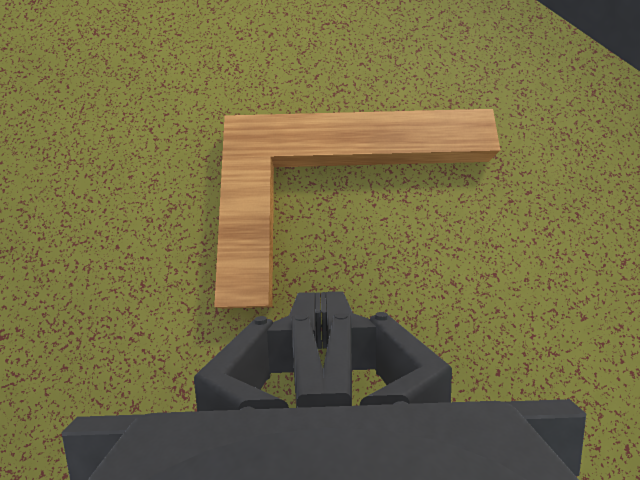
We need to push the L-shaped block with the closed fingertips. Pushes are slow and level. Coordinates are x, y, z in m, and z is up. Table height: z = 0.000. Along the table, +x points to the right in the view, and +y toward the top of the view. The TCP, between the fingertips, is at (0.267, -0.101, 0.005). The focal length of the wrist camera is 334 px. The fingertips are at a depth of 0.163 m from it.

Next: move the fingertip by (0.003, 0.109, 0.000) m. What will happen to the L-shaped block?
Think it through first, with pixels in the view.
The push goes from (320, 308) to (325, 114).
In the view, it goes mostly up.
The center of mass is at (322, 169).
The push's line passes through the center of mass.
Pushing up, through the center of mass, slides it with almost no turn.
Answer: It slides along with almost no turn.

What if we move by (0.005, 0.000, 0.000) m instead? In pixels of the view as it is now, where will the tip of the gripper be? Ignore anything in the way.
(330, 308)
